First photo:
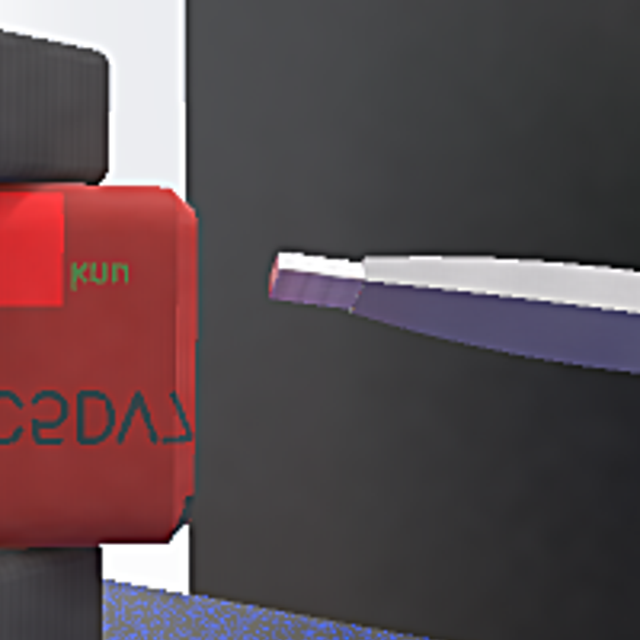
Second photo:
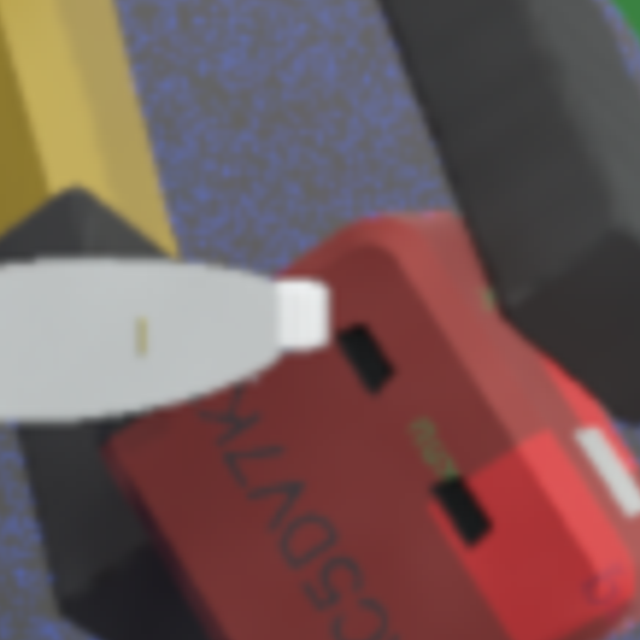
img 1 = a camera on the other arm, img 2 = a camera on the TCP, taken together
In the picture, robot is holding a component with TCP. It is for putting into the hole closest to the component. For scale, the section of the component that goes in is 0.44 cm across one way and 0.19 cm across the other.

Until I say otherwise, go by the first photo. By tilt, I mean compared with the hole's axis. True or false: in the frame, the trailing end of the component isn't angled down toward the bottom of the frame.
False
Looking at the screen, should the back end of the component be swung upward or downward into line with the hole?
upward
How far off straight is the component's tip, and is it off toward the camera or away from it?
3.7°, away from the camera
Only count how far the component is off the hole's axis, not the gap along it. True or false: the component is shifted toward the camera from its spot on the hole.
True
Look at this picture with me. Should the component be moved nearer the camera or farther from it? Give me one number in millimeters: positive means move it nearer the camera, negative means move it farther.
-3.1 mm
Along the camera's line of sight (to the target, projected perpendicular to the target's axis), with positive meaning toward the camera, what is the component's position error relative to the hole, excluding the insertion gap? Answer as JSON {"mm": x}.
{"mm": 3.1}
